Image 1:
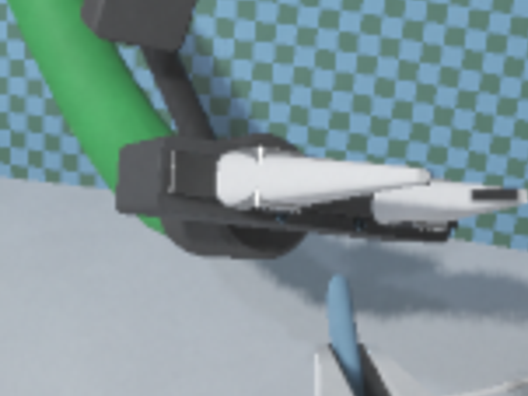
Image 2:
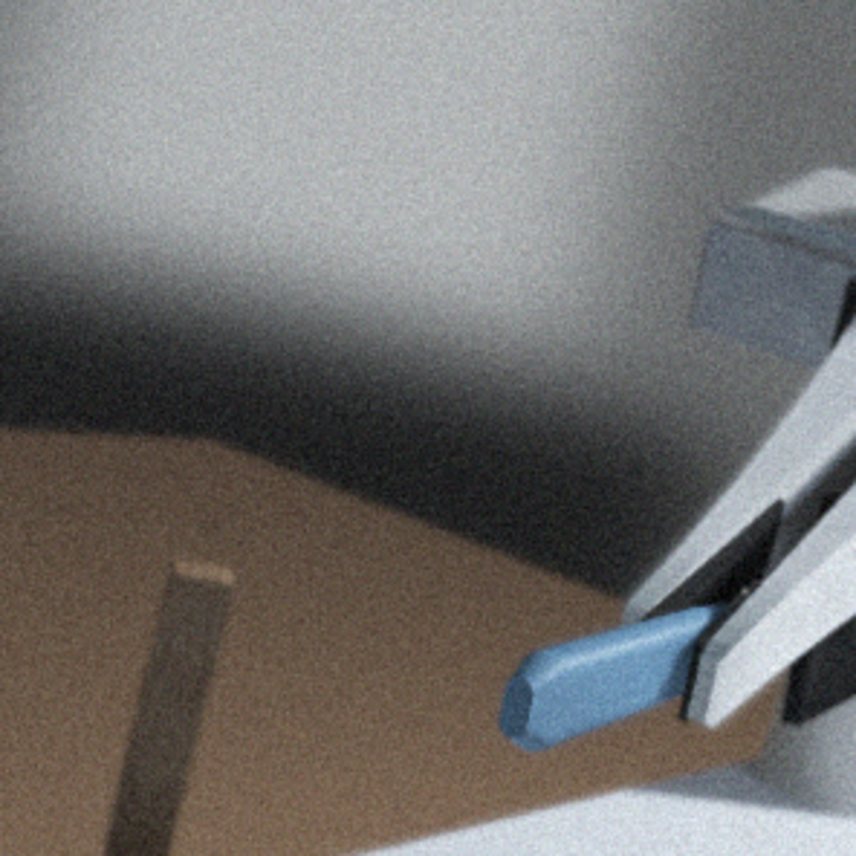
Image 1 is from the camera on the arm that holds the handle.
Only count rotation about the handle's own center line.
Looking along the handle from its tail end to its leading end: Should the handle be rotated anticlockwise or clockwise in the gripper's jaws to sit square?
anticlockwise
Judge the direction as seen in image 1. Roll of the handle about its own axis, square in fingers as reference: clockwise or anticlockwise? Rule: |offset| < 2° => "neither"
clockwise
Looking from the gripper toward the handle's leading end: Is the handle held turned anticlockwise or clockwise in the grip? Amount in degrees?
clockwise, 9°
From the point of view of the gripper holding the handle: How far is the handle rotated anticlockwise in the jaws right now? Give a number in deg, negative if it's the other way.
-9
